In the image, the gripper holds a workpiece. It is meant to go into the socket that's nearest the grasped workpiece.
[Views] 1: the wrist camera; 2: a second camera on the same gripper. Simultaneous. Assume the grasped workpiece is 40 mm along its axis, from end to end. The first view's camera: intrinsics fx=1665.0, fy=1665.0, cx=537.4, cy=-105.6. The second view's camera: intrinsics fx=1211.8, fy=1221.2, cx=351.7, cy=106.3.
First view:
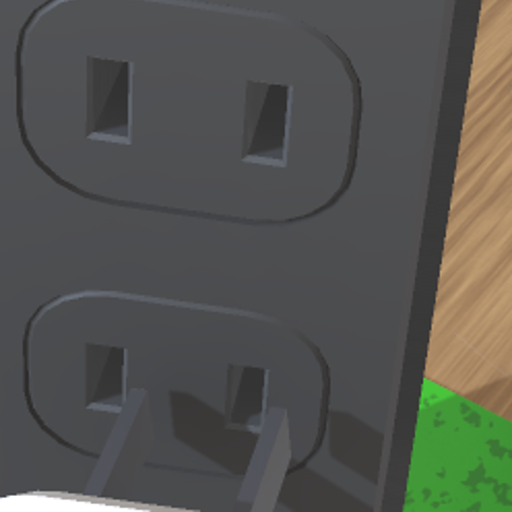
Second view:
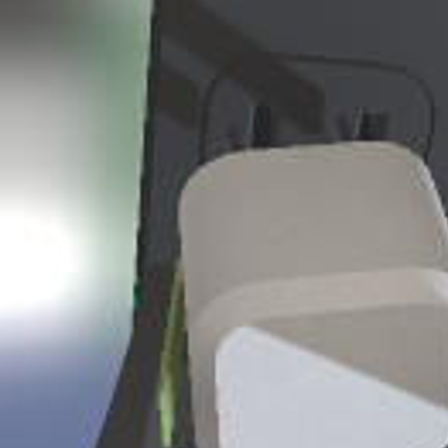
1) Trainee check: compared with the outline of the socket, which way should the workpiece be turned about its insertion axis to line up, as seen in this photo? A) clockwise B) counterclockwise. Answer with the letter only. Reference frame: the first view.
A

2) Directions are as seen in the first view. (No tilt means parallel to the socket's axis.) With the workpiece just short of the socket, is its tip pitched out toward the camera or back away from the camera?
Out toward the camera

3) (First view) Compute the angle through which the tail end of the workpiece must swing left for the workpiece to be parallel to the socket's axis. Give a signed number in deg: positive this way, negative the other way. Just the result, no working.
-5
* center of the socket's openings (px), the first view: (176, 389)
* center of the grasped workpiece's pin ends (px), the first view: (212, 419)
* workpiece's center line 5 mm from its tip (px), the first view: (194, 465)
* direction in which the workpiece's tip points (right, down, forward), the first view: [0.15, -0.53, 0.84]
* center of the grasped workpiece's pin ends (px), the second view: (286, 141)
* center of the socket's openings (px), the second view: (317, 137)
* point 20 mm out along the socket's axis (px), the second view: (325, 248)
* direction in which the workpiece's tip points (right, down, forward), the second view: [-0.16, -0.54, 0.82]
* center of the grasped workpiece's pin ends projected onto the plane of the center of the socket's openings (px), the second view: (285, 130)
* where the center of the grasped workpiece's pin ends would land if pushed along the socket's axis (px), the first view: (218, 400)

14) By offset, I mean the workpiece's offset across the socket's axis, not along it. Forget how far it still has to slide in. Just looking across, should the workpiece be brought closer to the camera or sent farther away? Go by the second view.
farther away

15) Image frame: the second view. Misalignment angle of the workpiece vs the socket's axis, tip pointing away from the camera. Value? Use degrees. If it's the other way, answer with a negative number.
1
